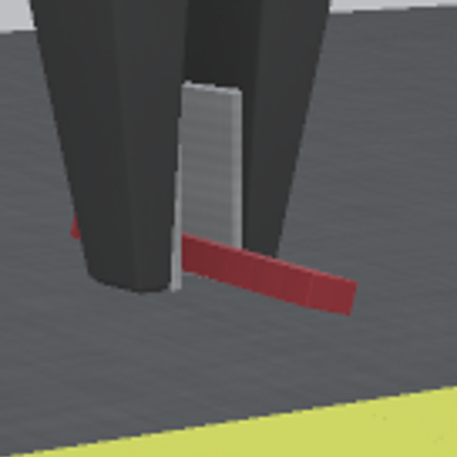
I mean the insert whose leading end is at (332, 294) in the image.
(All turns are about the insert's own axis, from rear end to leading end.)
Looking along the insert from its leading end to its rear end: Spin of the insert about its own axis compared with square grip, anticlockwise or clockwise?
clockwise

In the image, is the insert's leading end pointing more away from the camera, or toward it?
toward

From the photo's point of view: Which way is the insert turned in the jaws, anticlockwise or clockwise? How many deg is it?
14° clockwise

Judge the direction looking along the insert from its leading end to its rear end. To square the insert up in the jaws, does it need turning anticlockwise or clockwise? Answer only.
anticlockwise

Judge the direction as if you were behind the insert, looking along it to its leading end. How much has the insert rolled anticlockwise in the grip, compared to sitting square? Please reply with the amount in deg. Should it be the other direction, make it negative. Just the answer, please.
14
